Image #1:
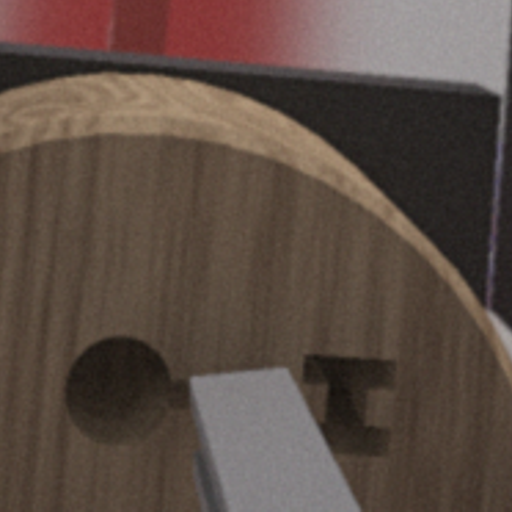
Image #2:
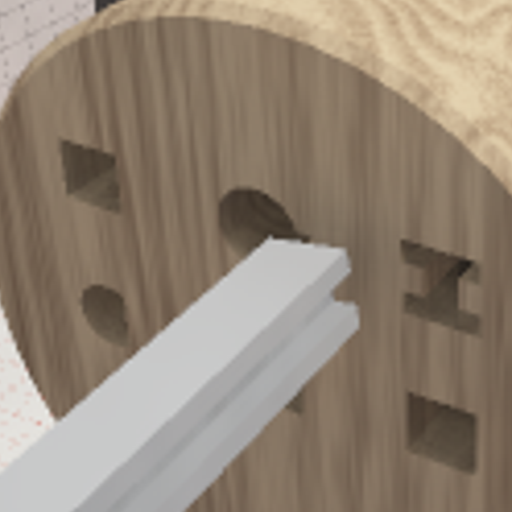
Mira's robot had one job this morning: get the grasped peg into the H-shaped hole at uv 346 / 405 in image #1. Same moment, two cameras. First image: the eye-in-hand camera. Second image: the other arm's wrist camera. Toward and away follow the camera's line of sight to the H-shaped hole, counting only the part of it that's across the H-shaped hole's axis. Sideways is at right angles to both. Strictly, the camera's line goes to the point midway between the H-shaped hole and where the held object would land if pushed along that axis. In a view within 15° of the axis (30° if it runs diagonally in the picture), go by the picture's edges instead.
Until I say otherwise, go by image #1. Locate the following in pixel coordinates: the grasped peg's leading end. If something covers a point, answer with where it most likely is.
(240, 423)

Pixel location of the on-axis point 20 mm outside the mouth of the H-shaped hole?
(394, 500)

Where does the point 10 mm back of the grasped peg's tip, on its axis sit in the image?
(258, 470)

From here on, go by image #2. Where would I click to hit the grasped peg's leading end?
(314, 282)

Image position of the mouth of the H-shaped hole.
(440, 288)

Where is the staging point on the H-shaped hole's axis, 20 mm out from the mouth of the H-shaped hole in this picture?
(358, 374)

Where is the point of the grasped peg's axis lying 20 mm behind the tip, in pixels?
(224, 368)

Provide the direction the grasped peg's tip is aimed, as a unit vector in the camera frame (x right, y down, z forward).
[0.37, -0.44, 0.82]

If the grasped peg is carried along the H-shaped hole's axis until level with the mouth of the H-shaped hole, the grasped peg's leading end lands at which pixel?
(345, 254)

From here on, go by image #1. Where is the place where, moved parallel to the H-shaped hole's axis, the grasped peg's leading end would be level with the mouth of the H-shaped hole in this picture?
(232, 393)

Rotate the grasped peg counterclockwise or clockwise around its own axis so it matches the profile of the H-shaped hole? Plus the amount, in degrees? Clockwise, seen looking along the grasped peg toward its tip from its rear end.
8 deg clockwise

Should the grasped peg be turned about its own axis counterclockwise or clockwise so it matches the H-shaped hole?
Clockwise

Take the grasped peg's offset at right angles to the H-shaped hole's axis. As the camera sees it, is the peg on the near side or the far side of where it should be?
the near side

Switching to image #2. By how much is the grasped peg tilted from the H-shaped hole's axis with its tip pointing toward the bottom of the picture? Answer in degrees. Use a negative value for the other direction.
-1
